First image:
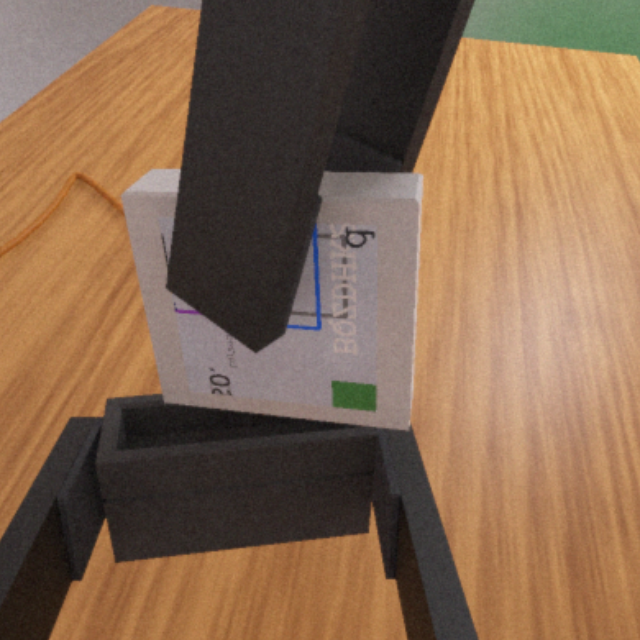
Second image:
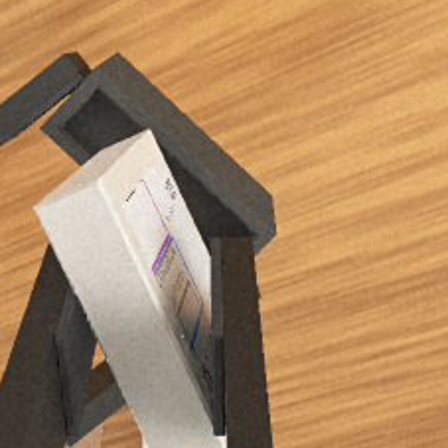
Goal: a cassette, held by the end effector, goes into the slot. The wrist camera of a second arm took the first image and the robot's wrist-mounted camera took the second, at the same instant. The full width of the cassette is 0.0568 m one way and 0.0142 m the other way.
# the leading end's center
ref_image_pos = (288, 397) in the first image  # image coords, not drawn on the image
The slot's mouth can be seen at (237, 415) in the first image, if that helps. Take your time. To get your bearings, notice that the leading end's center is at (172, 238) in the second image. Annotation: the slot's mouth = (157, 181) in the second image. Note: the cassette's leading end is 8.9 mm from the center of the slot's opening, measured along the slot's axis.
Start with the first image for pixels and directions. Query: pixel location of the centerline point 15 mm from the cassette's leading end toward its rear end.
(283, 345)
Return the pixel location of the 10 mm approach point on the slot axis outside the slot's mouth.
(235, 383)
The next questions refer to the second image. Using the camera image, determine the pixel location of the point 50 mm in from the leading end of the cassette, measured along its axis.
(134, 322)
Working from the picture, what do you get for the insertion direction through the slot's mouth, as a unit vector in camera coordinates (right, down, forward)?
[0.08, -0.15, 0.99]
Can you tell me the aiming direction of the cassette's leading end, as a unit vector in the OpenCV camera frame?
[0.13, -0.10, 0.99]
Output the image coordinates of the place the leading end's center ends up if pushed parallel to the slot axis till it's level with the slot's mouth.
(175, 226)
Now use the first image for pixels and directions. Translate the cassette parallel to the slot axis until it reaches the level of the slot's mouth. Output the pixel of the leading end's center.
(288, 426)
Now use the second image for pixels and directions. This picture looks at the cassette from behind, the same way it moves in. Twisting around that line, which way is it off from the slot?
Clockwise.
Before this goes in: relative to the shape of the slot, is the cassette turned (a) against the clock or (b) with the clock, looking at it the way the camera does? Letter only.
b
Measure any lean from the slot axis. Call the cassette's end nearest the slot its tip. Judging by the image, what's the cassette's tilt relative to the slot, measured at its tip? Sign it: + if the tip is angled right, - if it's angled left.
3°
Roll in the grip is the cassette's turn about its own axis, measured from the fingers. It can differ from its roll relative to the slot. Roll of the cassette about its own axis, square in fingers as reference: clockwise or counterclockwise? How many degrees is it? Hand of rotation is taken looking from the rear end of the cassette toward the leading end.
Counterclockwise, 24 degrees
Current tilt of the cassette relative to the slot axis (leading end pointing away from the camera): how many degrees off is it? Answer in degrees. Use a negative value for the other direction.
2
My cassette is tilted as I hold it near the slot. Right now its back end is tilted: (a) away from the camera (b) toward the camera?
b
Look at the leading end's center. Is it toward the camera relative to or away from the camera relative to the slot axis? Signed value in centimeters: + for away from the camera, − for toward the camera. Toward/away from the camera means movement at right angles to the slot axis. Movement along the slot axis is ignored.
1.03
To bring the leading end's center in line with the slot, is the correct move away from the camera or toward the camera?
Toward
